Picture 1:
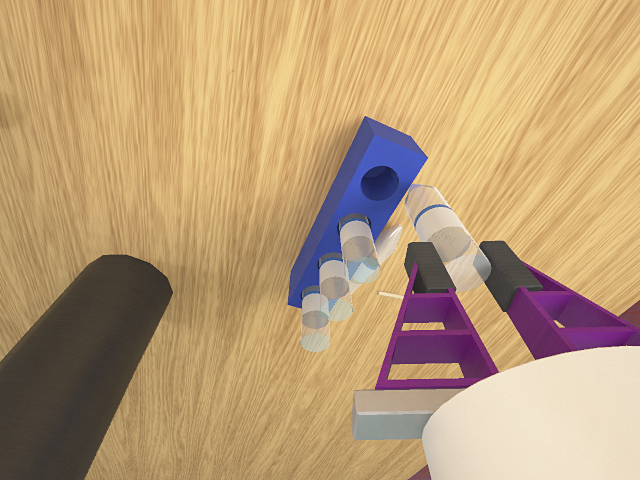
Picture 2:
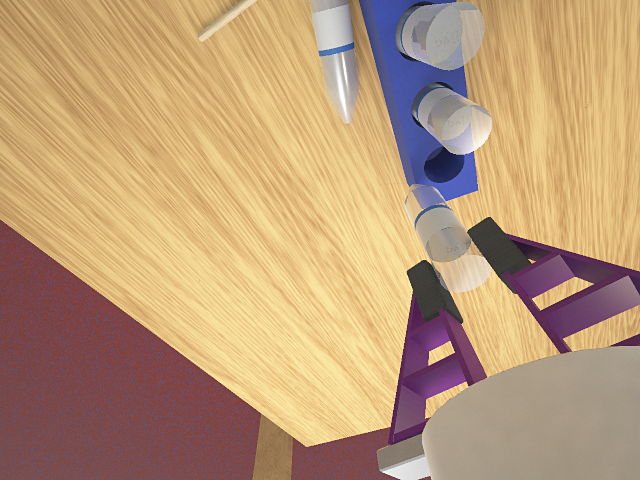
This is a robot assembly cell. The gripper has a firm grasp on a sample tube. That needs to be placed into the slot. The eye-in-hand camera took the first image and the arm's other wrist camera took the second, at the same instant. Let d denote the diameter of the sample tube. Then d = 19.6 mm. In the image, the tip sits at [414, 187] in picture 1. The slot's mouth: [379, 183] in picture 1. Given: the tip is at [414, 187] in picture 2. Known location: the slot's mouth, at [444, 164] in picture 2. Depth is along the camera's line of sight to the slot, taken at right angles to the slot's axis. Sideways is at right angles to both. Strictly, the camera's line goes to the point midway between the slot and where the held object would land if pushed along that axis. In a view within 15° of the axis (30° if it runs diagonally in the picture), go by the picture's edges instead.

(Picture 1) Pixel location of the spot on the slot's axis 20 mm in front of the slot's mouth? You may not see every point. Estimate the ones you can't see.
[385, 200]
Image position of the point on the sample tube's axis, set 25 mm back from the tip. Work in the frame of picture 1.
[426, 208]
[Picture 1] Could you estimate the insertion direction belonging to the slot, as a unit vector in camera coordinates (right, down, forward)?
[-0.01, -0.58, 0.81]
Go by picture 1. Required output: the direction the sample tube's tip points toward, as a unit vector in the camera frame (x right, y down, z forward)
[-0.01, -0.58, 0.81]
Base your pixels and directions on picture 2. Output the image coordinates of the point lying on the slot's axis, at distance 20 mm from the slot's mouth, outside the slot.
[457, 179]
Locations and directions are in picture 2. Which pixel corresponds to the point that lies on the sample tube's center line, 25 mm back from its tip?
[426, 208]
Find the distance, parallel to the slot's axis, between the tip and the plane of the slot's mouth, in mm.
2 mm
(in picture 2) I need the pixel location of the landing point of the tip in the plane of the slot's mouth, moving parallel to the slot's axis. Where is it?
[413, 186]
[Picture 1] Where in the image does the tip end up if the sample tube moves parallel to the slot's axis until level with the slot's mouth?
[413, 185]
